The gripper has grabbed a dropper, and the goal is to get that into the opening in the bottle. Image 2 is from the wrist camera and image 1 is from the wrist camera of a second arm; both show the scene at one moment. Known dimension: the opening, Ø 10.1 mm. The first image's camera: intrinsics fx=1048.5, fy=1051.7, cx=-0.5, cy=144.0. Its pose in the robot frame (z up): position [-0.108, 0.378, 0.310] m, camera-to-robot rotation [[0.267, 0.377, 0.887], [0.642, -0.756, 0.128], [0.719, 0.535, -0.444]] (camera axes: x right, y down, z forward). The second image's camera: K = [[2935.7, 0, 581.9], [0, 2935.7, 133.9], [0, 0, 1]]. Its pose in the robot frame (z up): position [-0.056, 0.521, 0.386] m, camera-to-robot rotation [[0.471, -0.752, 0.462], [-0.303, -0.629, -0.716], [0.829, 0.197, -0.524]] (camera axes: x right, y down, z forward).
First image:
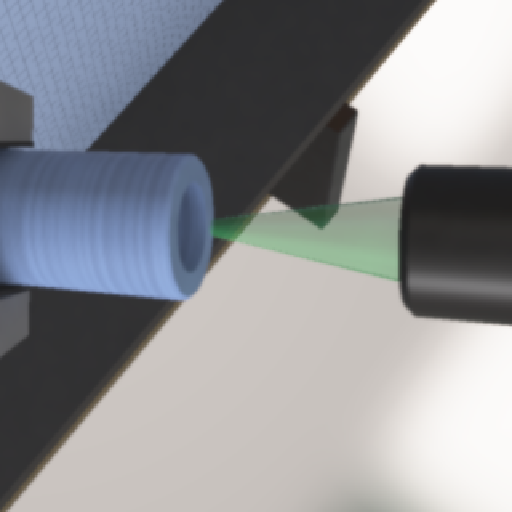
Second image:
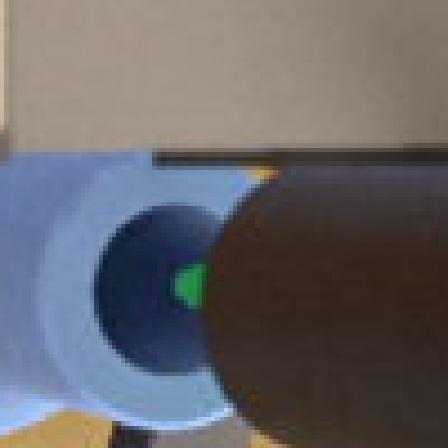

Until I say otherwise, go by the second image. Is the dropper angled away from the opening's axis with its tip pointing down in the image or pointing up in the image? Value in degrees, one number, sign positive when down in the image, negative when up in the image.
0

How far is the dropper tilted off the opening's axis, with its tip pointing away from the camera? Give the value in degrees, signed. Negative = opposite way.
0

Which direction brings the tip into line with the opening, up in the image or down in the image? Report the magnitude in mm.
0 mm
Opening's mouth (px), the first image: [192, 227]
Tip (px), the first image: [212, 227]
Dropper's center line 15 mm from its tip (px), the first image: [352, 236]
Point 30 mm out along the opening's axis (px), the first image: [486, 245]
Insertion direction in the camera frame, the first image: [-0.88, -0.02, 0.48]
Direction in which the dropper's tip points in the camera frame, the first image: [-0.88, -0.02, 0.48]
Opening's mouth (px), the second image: [175, 290]
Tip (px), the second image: [189, 285]
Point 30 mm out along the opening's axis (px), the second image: [391, 321]
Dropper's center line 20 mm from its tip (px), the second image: [328, 303]
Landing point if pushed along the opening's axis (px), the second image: [176, 283]
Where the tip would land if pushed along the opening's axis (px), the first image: [193, 226]
